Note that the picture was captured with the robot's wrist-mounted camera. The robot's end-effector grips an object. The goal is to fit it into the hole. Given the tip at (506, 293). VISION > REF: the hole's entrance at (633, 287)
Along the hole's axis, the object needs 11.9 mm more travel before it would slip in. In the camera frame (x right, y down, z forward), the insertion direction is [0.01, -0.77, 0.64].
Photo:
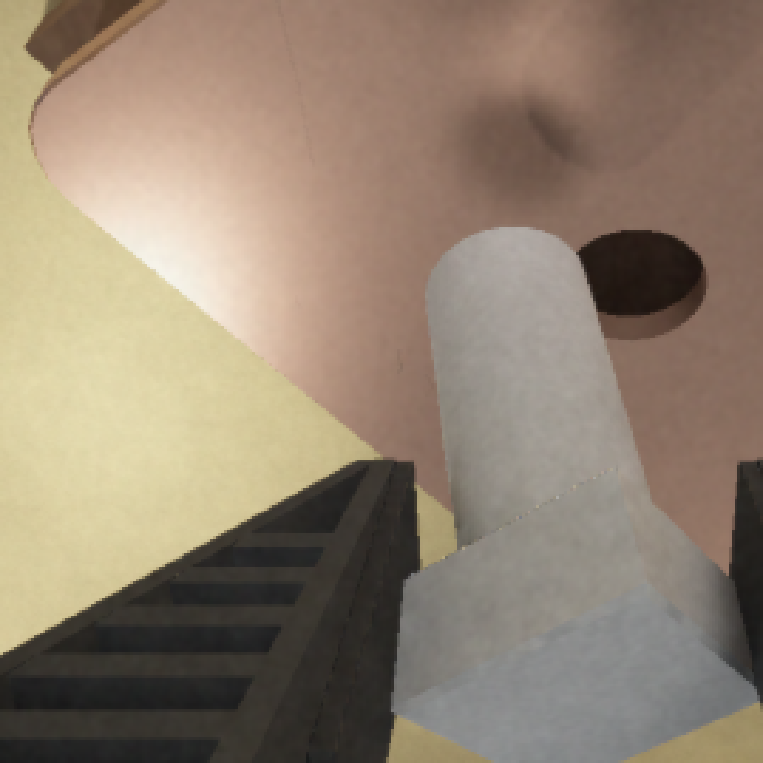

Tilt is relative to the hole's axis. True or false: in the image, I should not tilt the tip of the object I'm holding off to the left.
True
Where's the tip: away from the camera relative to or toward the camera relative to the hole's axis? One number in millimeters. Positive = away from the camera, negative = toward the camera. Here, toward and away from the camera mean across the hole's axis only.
-10.3
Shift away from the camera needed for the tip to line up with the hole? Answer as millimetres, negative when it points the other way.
+10.3
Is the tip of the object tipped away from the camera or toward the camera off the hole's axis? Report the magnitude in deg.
Away, 2°
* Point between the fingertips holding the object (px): (575, 525)
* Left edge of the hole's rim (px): (559, 288)
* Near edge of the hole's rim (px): (636, 229)
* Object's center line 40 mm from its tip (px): (582, 653)
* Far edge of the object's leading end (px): (511, 351)
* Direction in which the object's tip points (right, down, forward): [-0.16, -0.73, 0.67]
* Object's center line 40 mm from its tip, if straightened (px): (485, 672)
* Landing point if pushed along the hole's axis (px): (510, 215)
